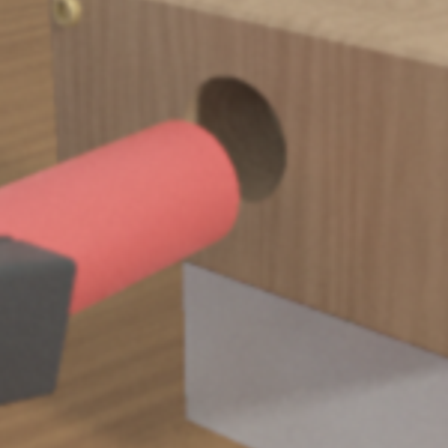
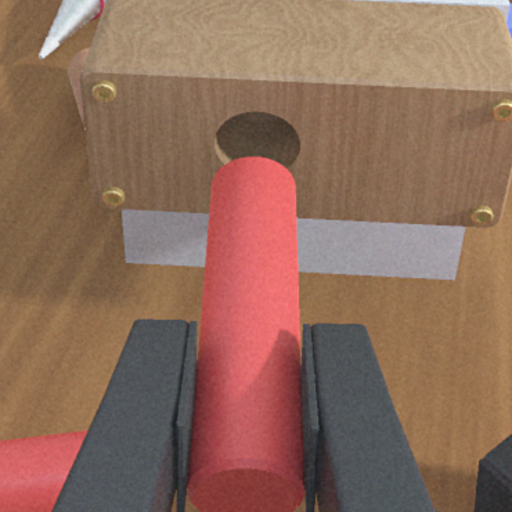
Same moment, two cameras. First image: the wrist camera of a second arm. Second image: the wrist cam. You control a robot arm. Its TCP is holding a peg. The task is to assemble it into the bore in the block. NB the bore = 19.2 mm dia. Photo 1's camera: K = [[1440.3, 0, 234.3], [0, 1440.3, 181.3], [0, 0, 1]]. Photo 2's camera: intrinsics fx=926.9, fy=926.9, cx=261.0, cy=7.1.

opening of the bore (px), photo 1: (234, 140)
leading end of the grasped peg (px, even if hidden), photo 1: (191, 181)
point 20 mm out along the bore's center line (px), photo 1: (138, 180)
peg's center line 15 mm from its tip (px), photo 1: (119, 213)
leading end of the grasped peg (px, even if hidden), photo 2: (253, 185)
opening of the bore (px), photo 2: (257, 145)
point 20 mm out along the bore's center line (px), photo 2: (252, 210)
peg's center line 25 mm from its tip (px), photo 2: (251, 275)
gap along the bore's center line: 9 mm
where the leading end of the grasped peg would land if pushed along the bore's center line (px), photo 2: (255, 157)
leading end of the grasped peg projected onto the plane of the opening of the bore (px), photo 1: (232, 163)
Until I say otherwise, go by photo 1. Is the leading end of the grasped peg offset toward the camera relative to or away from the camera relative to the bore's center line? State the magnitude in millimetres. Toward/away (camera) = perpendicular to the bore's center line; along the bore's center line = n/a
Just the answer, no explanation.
2 mm away
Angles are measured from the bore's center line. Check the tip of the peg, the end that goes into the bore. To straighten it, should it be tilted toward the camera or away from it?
Toward the camera
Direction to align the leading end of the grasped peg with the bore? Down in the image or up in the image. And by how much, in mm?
3 mm up
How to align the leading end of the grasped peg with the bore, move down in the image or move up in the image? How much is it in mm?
3 mm up
